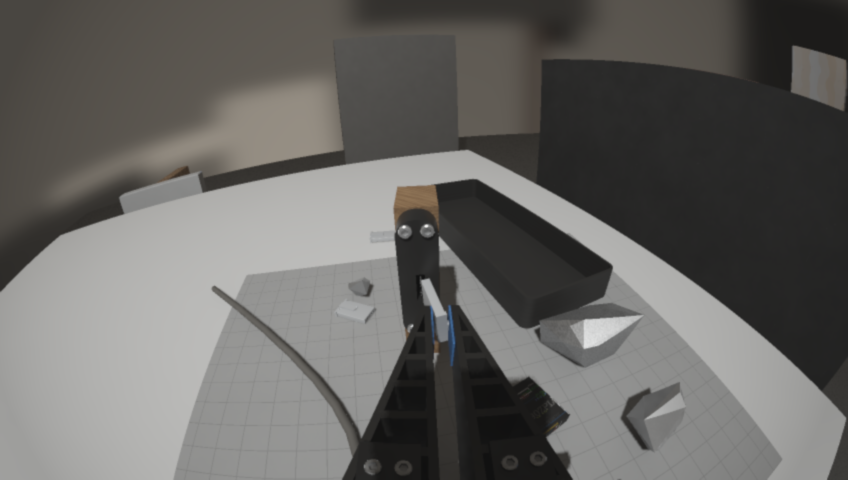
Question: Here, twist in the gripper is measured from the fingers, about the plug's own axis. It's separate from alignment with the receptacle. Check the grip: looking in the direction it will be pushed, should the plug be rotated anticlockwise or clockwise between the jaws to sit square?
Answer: It should be rotated clockwise between the jaws.
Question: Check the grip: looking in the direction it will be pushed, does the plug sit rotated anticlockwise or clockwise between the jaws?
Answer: It sits rotated anticlockwise between the jaws.
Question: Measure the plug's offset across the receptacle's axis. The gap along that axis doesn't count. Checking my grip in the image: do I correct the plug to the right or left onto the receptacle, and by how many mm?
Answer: Left, 3 mm
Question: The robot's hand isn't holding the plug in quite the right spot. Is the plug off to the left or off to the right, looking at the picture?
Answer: It's off to the right.
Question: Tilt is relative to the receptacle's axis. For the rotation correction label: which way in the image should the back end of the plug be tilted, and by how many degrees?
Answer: Left, 14°
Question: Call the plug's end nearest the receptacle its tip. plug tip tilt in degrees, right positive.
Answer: -14
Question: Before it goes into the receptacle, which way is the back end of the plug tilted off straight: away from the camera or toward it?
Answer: The back end is tilted 4° away from the camera.
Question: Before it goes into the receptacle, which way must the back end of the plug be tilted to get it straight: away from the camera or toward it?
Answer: The back end must be tilted 4° toward the camera.
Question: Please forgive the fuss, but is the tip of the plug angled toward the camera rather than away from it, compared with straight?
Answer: Yes
